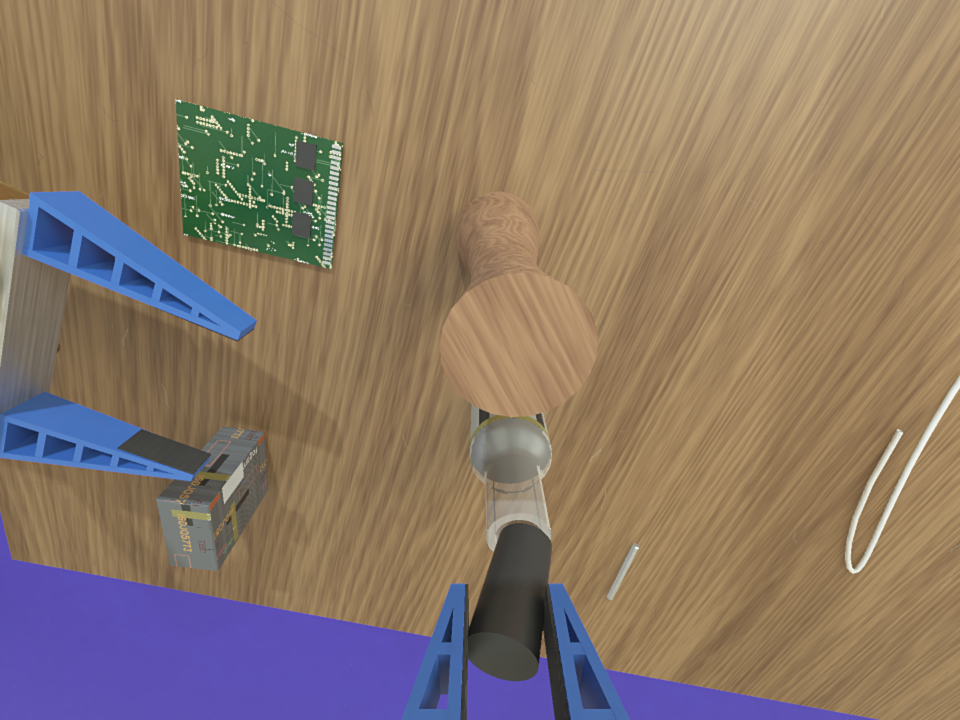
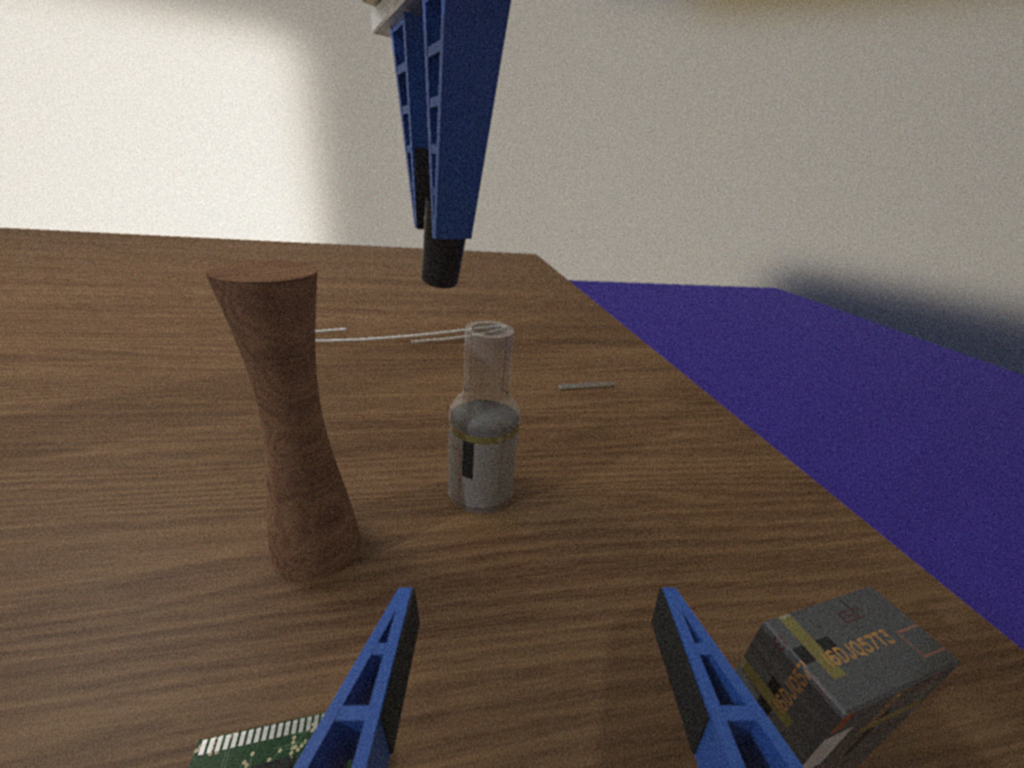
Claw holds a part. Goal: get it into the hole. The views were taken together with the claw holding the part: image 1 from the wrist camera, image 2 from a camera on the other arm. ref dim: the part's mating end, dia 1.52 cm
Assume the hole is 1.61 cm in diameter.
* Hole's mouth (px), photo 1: [518, 537]
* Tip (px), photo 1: [525, 543]
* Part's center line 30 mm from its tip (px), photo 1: [500, 657]
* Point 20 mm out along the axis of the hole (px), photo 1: [524, 590]
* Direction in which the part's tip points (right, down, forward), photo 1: [0.26, -0.45, 0.85]
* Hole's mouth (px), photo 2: [489, 329]
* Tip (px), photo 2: [439, 279]
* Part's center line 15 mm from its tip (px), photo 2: [444, 242]
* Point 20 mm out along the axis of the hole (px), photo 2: [492, 284]
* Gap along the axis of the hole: 23.3 mm
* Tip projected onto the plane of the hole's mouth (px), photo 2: [439, 334]
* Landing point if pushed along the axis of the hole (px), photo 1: [518, 483]
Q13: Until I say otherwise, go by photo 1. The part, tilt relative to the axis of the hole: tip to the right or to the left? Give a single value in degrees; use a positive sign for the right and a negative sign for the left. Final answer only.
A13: 15
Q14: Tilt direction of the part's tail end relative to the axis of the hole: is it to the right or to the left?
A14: Left
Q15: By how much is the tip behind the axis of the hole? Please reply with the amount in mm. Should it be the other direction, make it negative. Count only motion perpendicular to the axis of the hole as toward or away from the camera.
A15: -23.5
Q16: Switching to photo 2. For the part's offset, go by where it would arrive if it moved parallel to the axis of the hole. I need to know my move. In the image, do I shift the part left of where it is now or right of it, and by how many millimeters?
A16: Right of it, 21.4 mm
